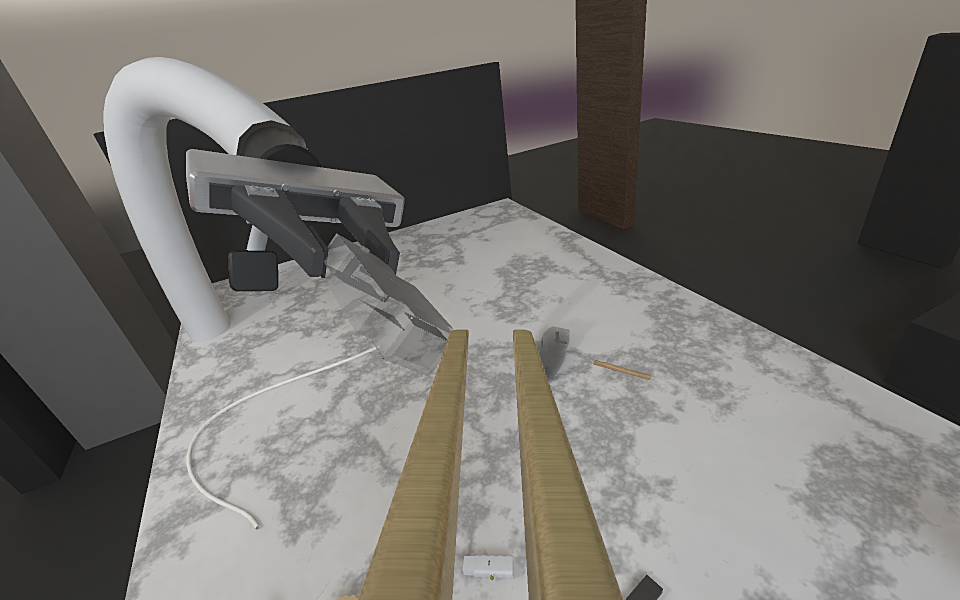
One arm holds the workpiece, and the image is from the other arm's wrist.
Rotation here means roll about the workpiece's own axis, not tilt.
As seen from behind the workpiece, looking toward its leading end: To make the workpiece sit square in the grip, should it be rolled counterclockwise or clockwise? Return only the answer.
clockwise
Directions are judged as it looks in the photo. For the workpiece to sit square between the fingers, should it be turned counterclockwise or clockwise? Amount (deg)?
counterclockwise, 27 degrees
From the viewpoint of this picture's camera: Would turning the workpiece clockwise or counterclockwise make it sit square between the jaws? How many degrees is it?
counterclockwise, 27 degrees
